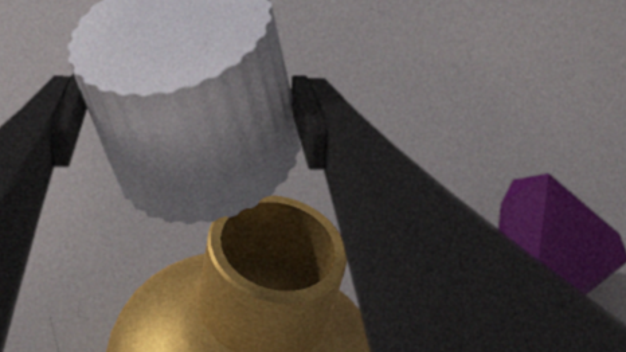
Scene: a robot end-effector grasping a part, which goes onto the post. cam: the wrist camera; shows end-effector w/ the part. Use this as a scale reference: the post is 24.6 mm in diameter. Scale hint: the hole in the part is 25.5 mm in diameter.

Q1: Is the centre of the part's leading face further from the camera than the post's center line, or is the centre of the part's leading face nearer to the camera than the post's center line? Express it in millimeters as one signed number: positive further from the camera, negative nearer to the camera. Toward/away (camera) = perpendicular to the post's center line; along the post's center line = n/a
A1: -5
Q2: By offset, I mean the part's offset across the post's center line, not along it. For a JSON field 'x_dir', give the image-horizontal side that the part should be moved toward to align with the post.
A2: right
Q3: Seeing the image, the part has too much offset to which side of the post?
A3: The left
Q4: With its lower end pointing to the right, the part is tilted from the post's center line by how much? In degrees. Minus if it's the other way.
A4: +19
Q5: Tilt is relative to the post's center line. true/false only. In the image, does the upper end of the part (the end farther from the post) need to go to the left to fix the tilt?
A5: false
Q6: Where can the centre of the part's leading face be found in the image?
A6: (207, 151)
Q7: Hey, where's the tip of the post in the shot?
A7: (277, 244)
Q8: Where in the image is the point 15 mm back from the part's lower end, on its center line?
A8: (184, 79)
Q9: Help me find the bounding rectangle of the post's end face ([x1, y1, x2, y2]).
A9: [210, 195, 344, 299]
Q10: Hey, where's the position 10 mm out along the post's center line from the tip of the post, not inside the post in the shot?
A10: (287, 204)
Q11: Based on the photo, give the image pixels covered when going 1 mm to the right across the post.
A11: 5.8
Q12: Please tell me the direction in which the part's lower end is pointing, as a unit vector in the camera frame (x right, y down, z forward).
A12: [0.23, 0.77, 0.59]
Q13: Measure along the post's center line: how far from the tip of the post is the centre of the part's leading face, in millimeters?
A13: 23 mm
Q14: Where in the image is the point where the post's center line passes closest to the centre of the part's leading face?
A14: (300, 150)
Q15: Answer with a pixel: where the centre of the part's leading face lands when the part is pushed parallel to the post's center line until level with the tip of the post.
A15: (192, 247)
